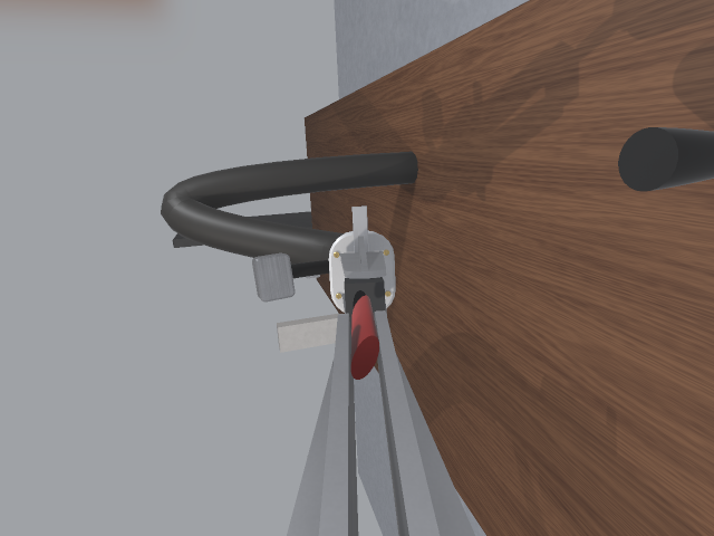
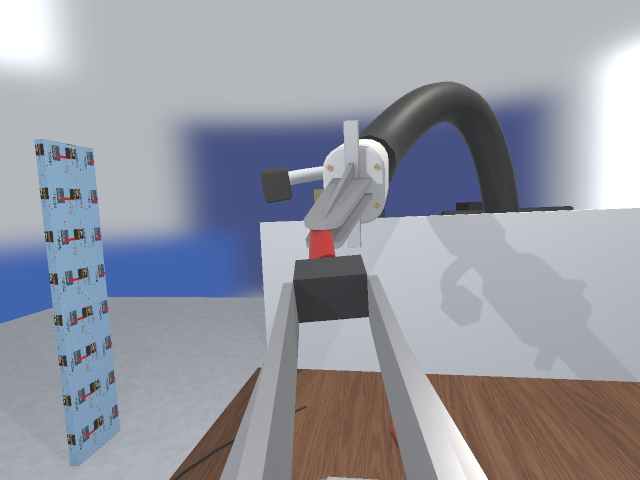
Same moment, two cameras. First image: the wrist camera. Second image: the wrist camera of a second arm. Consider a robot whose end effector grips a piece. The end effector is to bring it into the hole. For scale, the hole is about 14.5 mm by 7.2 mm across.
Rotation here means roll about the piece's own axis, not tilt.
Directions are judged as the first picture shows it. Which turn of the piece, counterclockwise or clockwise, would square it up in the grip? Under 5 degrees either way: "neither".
counterclockwise

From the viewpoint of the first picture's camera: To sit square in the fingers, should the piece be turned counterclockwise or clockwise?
counterclockwise

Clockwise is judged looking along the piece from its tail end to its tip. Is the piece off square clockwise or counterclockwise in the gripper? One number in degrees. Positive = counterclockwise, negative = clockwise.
-28

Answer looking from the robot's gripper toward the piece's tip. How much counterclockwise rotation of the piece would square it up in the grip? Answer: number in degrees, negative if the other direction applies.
28
